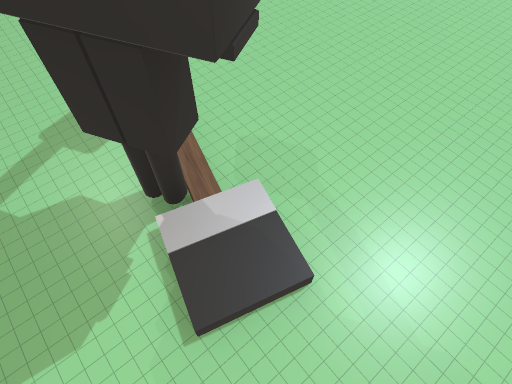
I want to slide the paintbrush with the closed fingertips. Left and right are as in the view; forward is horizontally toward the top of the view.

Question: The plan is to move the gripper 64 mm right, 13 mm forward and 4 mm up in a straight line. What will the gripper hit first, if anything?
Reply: The paintbrush
